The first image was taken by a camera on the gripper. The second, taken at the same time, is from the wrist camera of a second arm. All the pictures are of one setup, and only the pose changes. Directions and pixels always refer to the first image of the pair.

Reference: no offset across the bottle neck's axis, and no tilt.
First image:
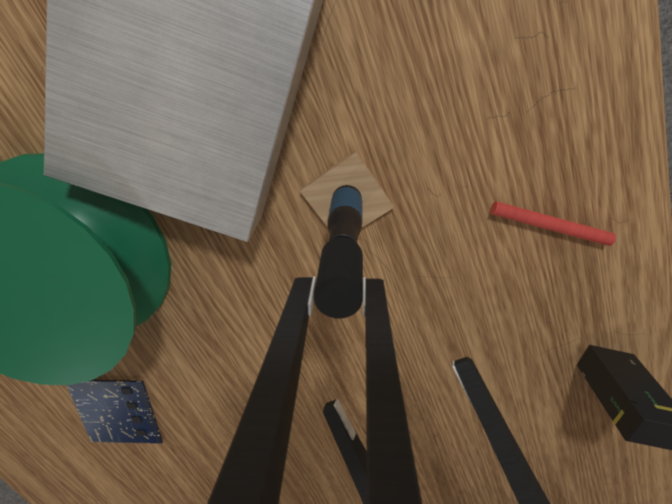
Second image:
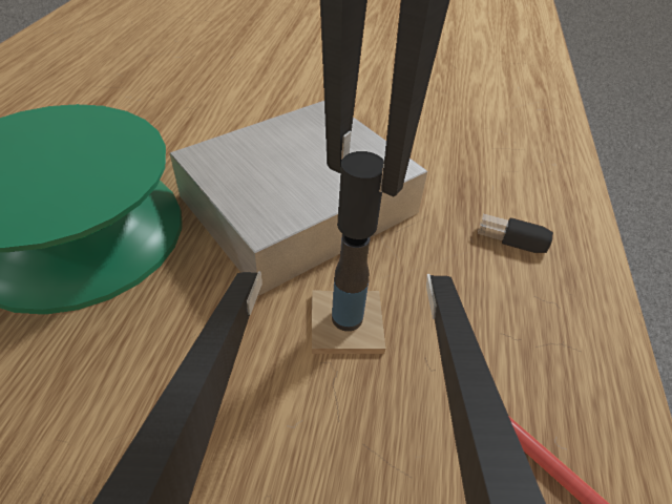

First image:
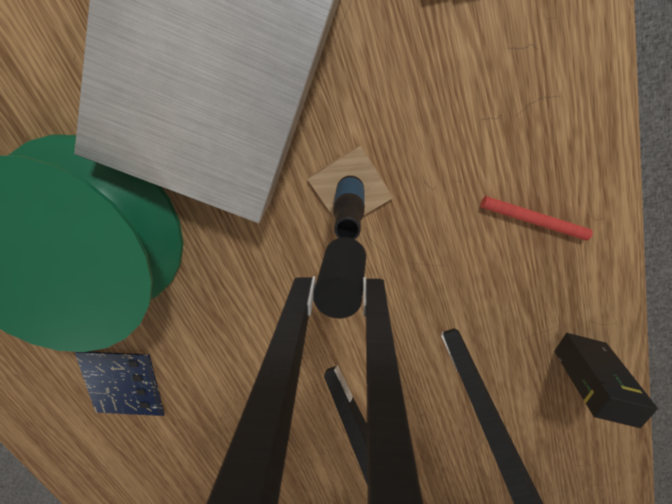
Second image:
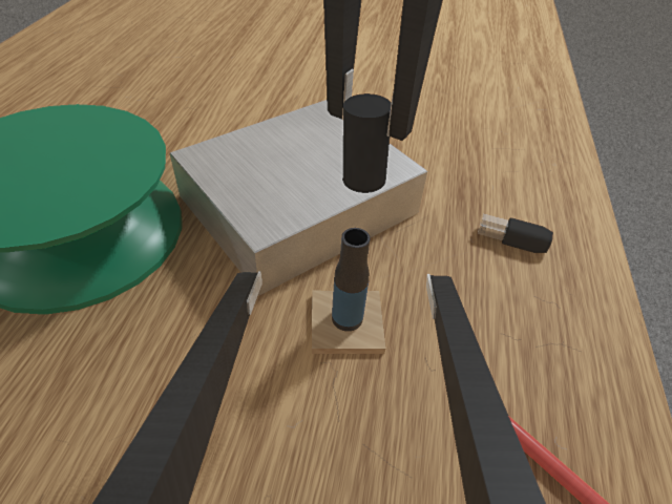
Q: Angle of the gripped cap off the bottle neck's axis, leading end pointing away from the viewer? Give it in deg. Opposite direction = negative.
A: 0
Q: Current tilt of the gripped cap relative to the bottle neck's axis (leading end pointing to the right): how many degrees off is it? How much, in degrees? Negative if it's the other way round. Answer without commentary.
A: 3
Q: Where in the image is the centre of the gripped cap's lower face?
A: [345, 255]

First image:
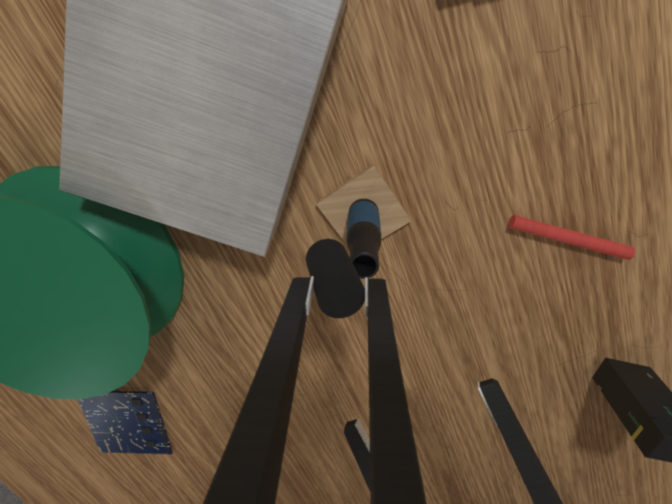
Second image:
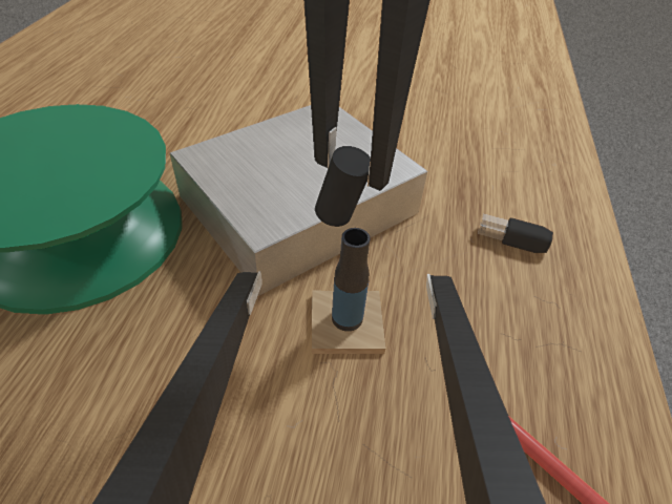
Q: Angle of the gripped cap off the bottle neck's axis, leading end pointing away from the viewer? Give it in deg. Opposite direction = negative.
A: 2
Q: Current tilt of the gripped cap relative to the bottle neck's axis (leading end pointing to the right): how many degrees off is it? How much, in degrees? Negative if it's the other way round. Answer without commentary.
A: -14
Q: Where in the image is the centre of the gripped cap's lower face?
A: [326, 257]

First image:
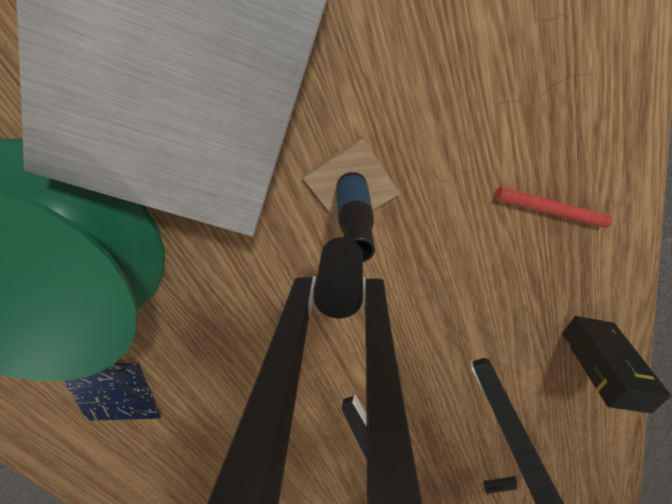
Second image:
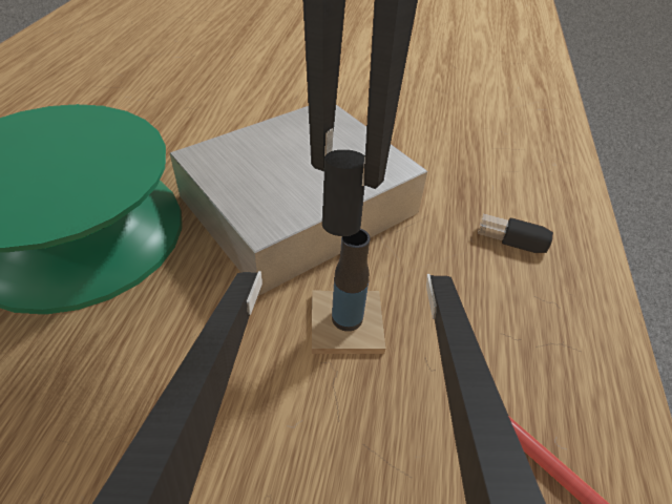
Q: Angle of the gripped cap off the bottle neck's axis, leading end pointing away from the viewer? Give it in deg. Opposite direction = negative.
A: 8
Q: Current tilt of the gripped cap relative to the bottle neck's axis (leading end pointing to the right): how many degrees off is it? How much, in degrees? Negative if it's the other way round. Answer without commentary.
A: 4
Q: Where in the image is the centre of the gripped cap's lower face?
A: [341, 255]
